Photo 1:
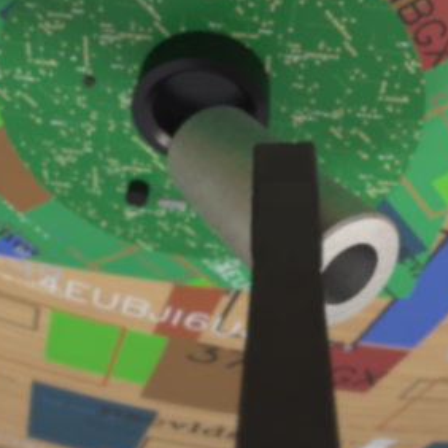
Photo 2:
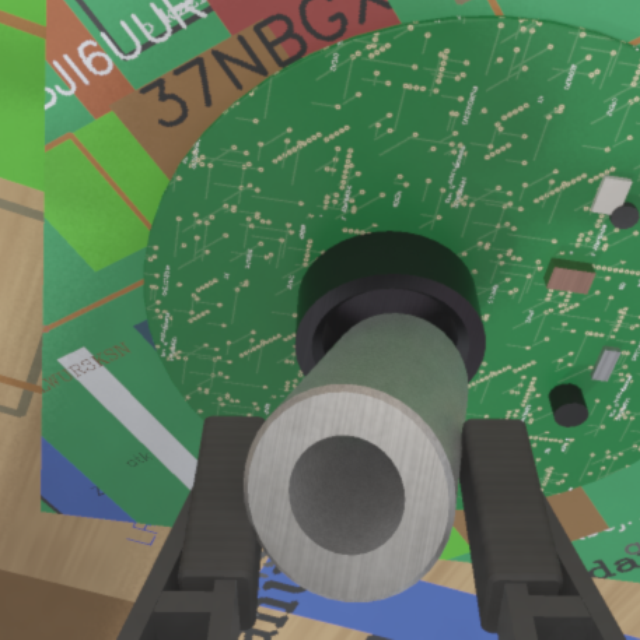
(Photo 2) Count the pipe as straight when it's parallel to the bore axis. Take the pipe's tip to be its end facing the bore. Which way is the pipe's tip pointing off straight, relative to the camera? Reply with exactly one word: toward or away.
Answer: away
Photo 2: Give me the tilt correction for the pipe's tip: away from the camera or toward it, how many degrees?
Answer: Toward the camera, 33.7°
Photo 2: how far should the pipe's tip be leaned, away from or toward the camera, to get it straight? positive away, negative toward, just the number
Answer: -33.7°
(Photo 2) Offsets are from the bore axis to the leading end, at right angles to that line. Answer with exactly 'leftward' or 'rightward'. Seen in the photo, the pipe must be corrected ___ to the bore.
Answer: leftward
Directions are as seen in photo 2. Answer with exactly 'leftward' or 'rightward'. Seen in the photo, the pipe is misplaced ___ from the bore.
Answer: rightward
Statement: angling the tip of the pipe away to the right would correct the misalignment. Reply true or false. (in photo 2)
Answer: false
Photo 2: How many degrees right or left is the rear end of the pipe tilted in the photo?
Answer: 7.3° left.
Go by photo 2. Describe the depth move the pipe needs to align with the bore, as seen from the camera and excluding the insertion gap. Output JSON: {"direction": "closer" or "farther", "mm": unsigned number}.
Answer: {"direction": "farther", "mm": 5.3}
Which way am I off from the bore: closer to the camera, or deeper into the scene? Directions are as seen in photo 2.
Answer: Closer to the camera.
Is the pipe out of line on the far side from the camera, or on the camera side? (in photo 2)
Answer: On the camera side, 5.3 mm.
